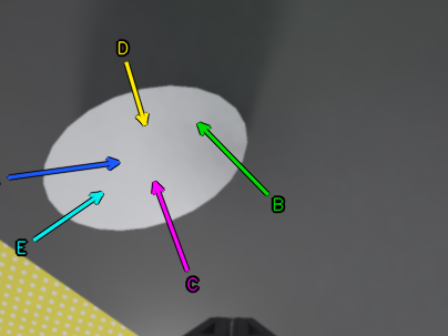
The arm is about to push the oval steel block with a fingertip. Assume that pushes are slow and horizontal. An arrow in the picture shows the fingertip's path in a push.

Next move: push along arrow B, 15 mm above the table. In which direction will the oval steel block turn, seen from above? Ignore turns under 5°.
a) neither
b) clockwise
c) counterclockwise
c
